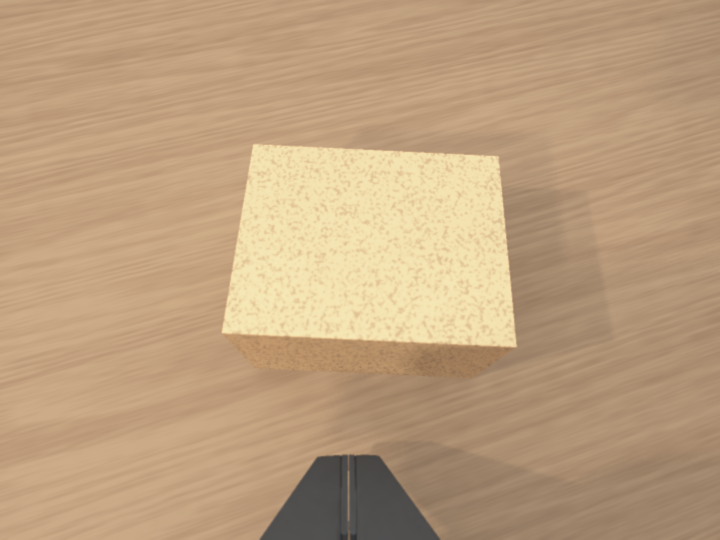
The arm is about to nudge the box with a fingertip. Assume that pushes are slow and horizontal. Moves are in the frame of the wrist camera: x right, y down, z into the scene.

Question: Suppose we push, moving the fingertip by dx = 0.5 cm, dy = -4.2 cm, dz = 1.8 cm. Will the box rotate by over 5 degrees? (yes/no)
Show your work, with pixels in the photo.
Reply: The push goes from (348, 460) to (365, 293).
In the photo, it goes mostly up.
The center of mass is at (369, 268). Projected to the push's height, it's at (368, 277).
The push's line passes through the center of mass.
Pushing up, through the center of mass, slides it with almost no turn.
Answer: no

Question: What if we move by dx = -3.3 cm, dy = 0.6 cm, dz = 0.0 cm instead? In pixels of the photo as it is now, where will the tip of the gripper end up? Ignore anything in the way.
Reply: (220, 484)
